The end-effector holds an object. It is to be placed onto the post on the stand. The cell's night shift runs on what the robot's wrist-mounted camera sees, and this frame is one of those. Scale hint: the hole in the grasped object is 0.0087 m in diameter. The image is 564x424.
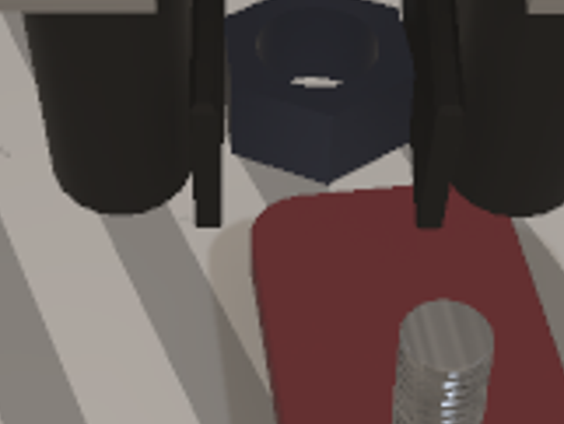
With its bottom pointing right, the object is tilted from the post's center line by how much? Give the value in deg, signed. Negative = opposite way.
-1
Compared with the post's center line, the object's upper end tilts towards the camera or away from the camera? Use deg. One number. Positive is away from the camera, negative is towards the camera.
0
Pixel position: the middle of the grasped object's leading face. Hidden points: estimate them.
x=313, y=116
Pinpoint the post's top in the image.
x=447, y=333
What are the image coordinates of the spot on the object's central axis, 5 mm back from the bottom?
x=316, y=64
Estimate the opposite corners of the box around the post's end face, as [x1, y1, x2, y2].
[401, 298, 493, 370]
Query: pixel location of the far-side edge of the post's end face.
x=448, y=298
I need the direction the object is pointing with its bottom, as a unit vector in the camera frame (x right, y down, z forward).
[-0.01, 0.75, 0.66]
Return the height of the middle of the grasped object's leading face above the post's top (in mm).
24.1 mm
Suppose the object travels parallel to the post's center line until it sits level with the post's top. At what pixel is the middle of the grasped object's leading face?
x=307, y=329
